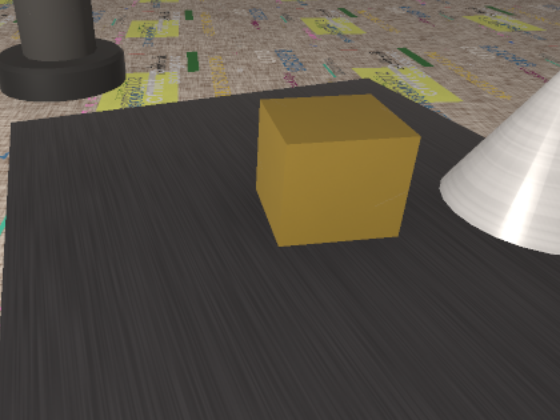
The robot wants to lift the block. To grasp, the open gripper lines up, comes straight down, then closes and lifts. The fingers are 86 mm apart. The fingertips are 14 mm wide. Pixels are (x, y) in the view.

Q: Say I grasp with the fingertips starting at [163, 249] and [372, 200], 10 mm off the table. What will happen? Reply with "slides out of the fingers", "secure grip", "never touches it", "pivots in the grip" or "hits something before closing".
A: hits something before closing
